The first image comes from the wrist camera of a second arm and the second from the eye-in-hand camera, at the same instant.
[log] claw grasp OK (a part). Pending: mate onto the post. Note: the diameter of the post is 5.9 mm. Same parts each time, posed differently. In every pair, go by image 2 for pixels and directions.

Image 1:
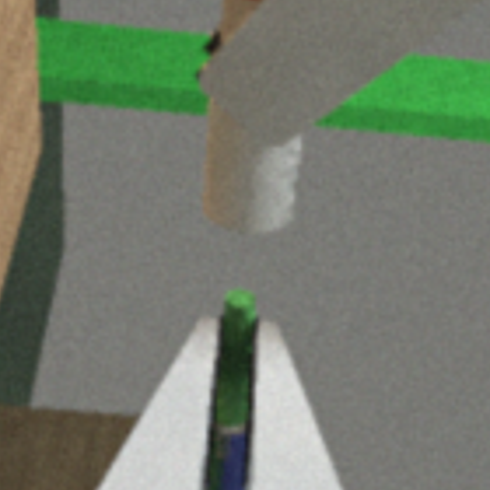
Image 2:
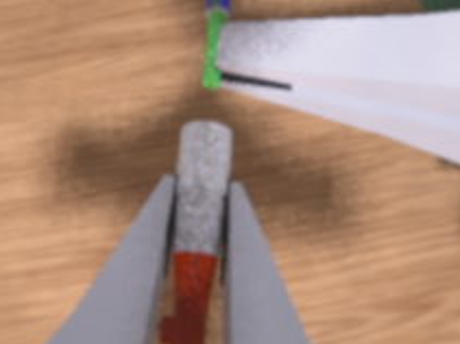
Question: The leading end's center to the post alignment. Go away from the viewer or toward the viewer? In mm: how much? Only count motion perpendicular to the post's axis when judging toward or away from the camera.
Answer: 0 mm
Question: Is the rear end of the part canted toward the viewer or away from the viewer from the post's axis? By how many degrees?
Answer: 0.2° toward
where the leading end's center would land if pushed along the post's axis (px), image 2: [211, 83]
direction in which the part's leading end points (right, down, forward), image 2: [0.12, -0.86, 0.49]

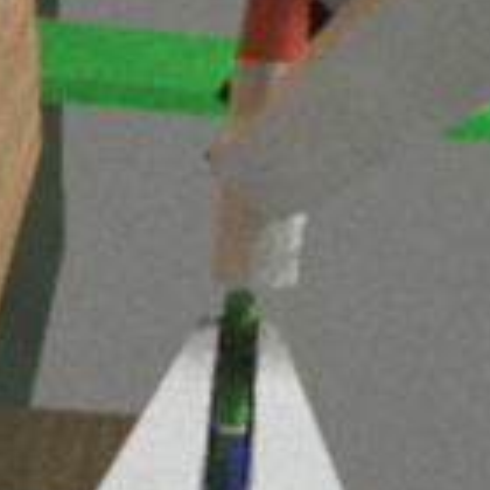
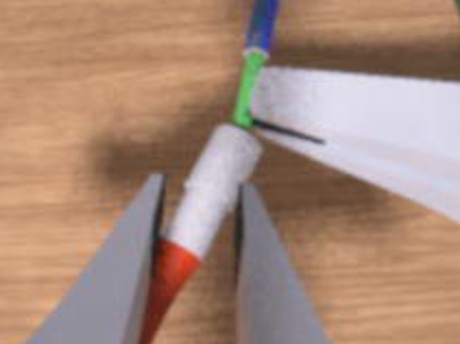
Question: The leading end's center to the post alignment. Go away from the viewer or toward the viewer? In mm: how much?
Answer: 2 mm away
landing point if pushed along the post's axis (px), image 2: [241, 126]
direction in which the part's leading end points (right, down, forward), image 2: [0.48, -0.77, 0.42]

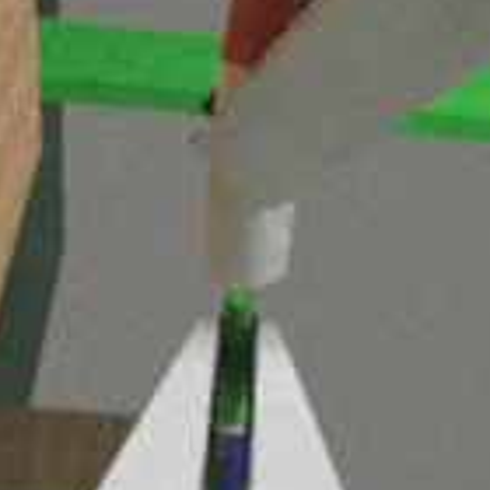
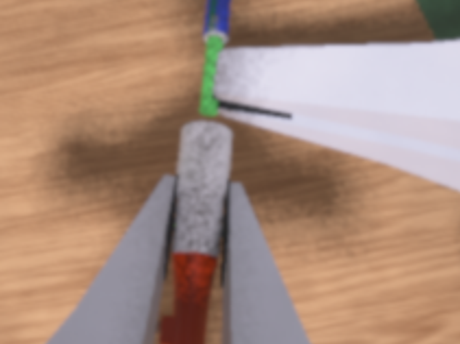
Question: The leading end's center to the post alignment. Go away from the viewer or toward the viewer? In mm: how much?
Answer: 0 mm
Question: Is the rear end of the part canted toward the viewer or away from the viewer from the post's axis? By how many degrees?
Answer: 0.0°
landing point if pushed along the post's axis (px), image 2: [208, 112]
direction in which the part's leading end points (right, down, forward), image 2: [0.12, -0.87, 0.49]

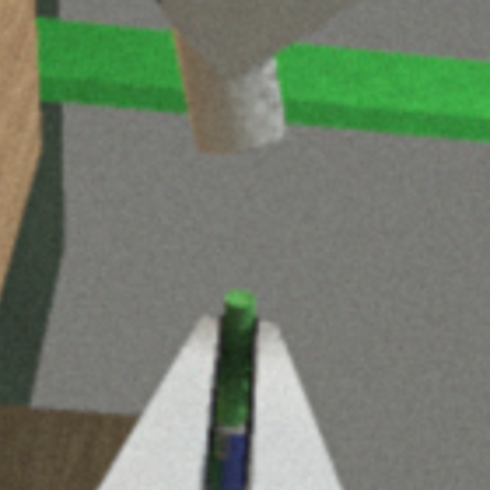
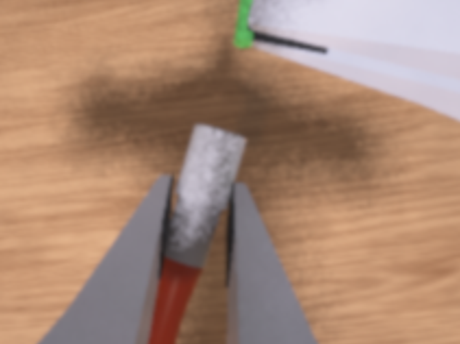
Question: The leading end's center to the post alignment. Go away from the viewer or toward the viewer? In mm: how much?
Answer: 2 mm toward
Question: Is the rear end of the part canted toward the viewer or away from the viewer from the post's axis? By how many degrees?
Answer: 14.5° away
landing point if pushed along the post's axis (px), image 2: [232, 45]
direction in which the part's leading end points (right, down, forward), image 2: [0.29, -0.95, 0.13]
